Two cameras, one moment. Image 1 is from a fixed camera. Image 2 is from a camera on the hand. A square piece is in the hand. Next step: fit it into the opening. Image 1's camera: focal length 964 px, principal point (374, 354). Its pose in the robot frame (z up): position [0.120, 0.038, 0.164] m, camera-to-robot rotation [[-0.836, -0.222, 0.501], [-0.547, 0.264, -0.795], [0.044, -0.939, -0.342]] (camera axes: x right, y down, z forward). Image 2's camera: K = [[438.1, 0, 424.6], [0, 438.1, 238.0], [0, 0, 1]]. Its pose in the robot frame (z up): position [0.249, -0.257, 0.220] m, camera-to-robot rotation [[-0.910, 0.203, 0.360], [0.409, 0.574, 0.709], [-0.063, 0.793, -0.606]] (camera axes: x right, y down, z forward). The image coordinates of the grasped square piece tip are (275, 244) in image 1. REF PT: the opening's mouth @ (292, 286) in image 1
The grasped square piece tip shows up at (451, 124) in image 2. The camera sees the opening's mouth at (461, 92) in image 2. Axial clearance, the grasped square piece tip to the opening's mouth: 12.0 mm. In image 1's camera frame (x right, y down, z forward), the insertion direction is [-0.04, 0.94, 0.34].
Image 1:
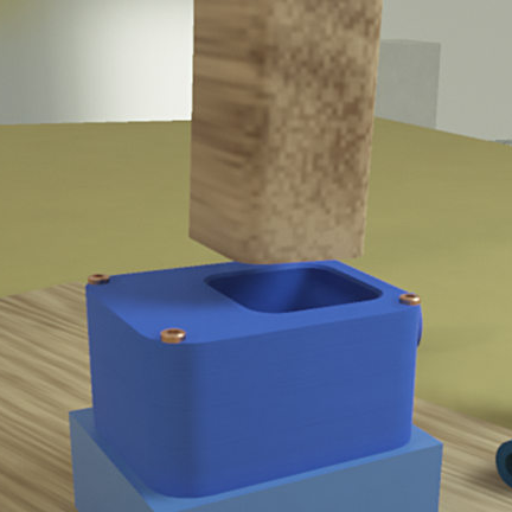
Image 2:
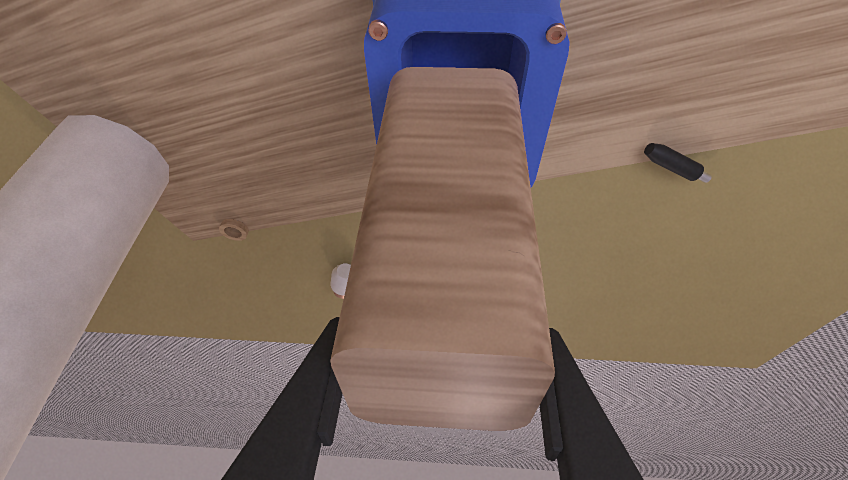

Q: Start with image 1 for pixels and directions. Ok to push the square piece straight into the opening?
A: Not yet. Swing the square piece's rear end 2.3° left, pivoting on its tip. Move the square piece 0.51 cm right. Then push it straight in.
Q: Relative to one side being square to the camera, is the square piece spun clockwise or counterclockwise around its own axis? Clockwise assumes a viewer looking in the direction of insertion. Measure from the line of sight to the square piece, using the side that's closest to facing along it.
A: counterclockwise
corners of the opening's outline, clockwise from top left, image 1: (197, 276), (318, 262), (391, 296), (261, 315)
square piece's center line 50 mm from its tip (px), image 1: (284, 60)
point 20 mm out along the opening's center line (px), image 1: (293, 217)
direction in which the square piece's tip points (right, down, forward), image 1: [-0.08, 0.94, 0.32]
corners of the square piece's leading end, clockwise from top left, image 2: (387, 66), (521, 69), (504, 171), (395, 167)
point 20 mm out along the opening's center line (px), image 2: (460, 129)
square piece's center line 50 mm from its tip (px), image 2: (446, 237)
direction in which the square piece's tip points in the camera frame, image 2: [0.06, -0.76, 0.64]
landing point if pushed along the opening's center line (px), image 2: (452, 102)
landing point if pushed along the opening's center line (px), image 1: (274, 285)
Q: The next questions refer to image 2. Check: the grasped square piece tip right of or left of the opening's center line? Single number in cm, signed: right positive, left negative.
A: -0.29
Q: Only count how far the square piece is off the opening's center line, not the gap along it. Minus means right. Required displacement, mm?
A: -2.9 mm
